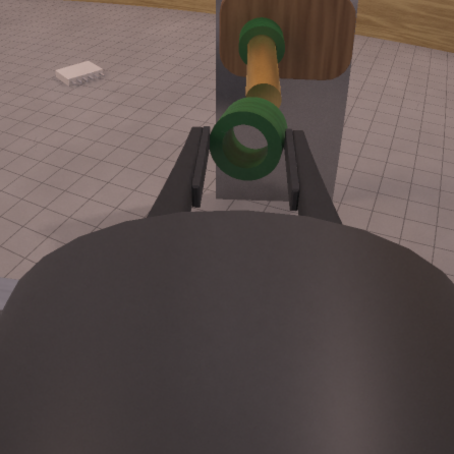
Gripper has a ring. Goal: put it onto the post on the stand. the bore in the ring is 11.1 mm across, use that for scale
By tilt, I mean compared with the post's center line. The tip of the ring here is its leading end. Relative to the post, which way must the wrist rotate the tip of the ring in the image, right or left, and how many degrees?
Left, 10 degrees
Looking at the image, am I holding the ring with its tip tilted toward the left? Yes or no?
No
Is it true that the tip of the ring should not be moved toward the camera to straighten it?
No
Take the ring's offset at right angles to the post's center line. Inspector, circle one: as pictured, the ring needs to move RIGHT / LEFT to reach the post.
Right
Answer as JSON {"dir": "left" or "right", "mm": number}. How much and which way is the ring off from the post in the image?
{"dir": "left", "mm": 2.7}
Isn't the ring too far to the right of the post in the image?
No
